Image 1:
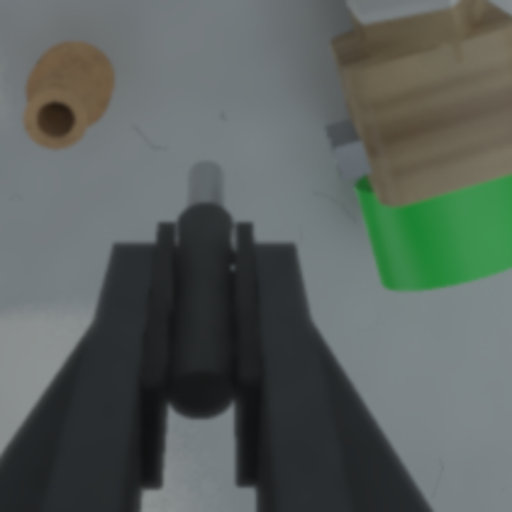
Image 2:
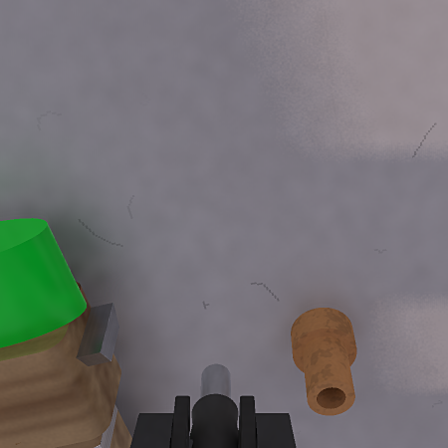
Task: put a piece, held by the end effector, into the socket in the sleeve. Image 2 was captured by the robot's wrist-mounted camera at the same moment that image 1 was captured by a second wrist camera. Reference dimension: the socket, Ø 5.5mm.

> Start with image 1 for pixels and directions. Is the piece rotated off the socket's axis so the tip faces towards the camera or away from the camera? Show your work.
If it were straight, the piece would be seen about 24° from end-on
It's seen about 35° from end-on
Its back end leans 35 - 24 = 11° away from the camera, so its tip points towards the camera
Final answer: towards
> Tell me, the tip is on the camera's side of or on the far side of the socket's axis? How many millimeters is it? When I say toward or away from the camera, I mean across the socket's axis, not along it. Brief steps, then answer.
Image 1: tip at [206, 174], socket at [55, 119]
Image 2: tip at [216, 376], socket at [331, 398]
Let g be the gap along the axis, d the offset away from image 1's camera, and s the offset to the right in image 1
s ≈ 22.4 mm
In image 1 it looks -0.9 mm out along the axis: 0.37 g + 0.9 d - 0.22 s = -0.9
In image 2 it looks -6.4 mm out along the axis: 0.71 g - 0.65 d - 0.26 s = -6.4
Solving: g = 2.4 mm, d = 3.5 mm
Final answer: far side, 3.5 mm
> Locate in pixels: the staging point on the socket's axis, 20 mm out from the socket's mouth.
[28, 177]
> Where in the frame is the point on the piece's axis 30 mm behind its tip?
[202, 333]
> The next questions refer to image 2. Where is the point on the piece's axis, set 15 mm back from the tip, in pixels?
[214, 427]
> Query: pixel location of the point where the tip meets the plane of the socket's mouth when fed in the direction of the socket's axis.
[216, 366]
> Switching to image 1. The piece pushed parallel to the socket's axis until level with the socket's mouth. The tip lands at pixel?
[206, 168]
